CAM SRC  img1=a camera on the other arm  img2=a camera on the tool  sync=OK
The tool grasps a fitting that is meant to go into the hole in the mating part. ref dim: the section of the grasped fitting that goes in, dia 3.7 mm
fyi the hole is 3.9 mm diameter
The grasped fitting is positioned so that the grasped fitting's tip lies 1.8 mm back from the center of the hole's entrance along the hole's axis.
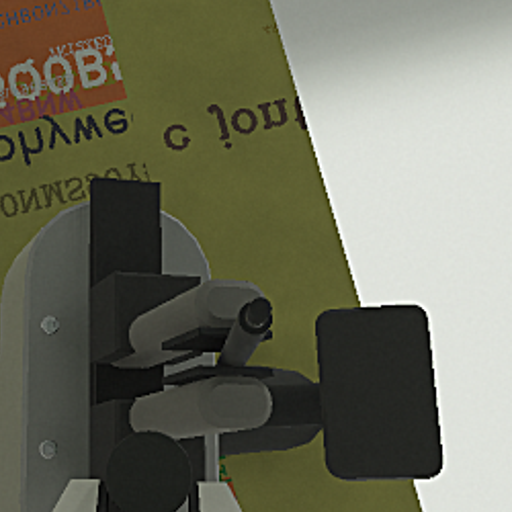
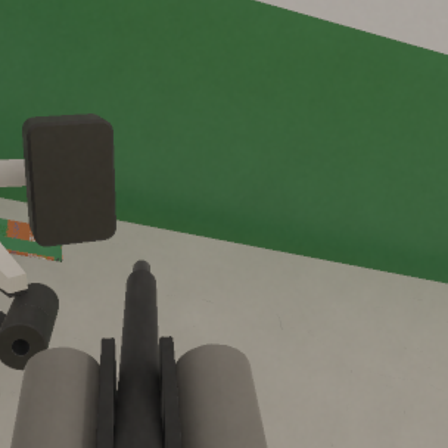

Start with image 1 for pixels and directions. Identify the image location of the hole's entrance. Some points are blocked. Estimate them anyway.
[148, 477]
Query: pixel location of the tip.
[260, 307]
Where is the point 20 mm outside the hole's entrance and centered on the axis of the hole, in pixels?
[148, 479]
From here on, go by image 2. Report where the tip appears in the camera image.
[141, 267]
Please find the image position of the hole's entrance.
[20, 347]
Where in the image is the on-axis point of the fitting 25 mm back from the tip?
[140, 318]
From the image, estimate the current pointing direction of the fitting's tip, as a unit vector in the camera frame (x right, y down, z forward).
[0.00, -0.27, 0.96]
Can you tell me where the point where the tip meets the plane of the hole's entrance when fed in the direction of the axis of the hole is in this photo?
[141, 264]
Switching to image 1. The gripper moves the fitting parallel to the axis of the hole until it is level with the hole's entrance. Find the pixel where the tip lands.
[262, 305]
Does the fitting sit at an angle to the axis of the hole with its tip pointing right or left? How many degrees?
0°
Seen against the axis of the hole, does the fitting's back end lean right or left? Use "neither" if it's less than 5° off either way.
neither
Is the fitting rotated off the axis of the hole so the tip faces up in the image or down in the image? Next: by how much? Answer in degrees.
1° up
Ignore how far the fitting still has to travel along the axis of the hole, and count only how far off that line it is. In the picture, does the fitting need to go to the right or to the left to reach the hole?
It needs to go to the left.
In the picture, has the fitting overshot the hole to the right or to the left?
It has overshot to the right.
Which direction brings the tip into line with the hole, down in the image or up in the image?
Down
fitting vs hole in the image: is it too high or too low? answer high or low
high
